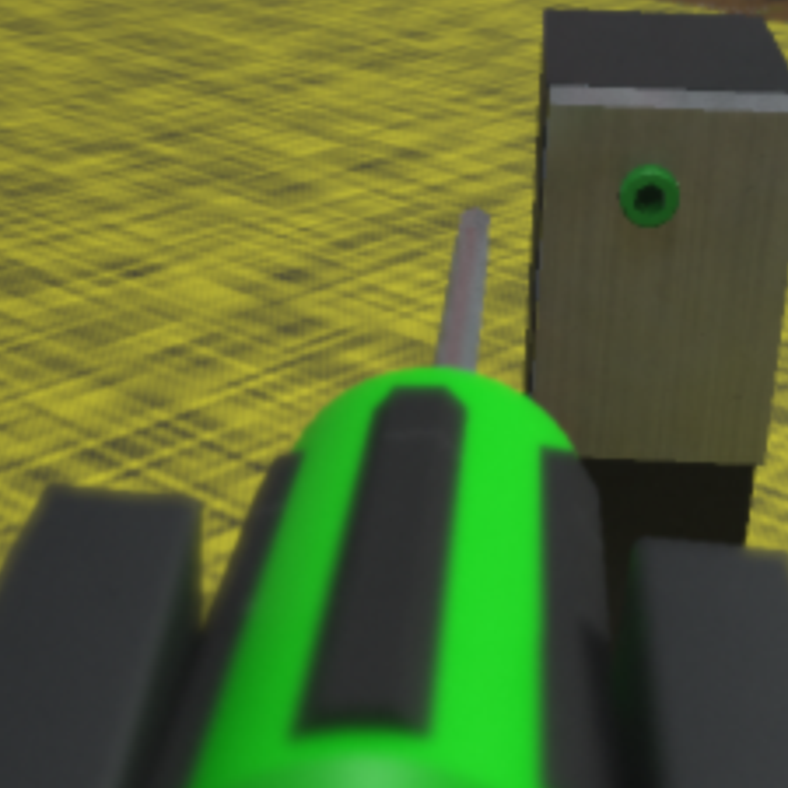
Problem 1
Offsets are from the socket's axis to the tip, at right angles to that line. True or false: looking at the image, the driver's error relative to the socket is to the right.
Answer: False
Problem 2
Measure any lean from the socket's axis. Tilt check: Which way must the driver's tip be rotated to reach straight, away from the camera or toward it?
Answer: The tip must be rotated 4° toward the camera.
